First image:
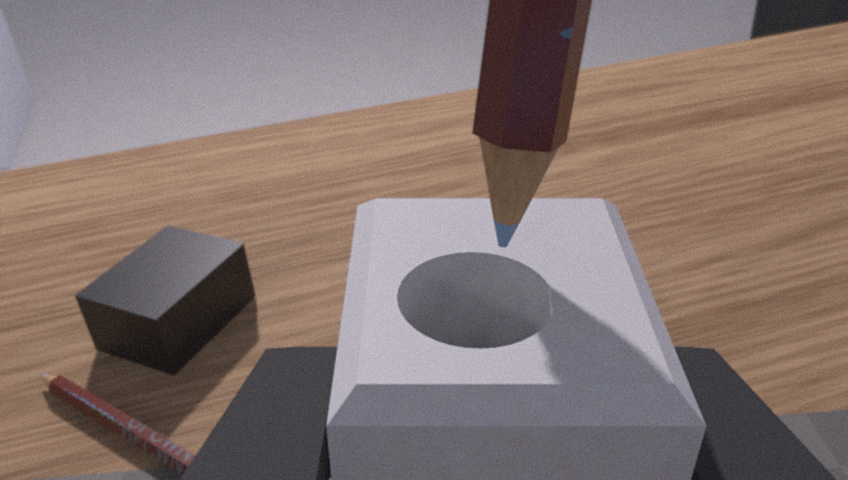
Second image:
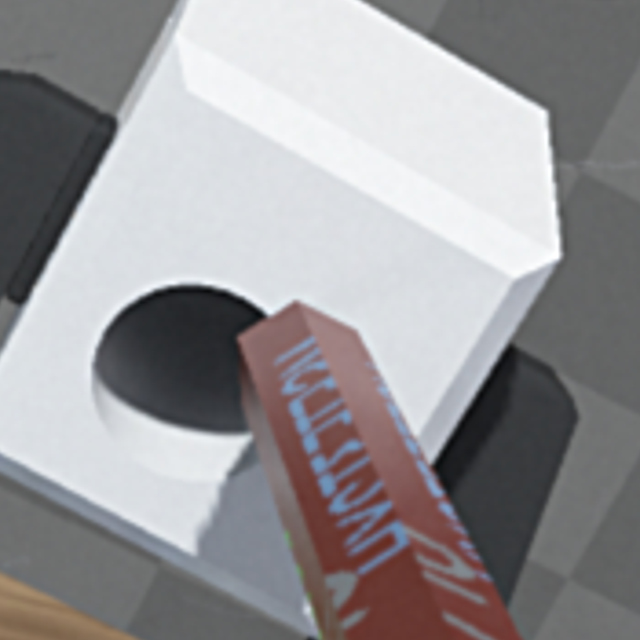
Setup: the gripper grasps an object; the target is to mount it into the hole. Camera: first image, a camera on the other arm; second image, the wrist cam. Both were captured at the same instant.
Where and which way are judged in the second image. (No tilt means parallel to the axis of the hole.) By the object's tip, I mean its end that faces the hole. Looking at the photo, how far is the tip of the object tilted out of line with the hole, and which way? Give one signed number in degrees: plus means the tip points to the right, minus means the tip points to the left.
-8°
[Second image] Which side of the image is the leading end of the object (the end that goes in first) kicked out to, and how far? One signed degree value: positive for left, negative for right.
8°
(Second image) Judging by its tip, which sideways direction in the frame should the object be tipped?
Right
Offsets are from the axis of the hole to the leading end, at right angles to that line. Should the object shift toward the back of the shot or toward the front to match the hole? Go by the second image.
Toward the back
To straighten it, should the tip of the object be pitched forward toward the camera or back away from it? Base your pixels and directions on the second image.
The tip should be pitched forward toward the camera.
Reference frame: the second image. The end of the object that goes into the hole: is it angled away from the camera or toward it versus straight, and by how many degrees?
Away from the camera, 7°
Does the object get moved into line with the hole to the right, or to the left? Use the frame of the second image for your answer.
left
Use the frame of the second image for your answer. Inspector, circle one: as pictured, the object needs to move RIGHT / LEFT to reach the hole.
Left
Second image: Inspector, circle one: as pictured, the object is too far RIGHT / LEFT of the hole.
Right
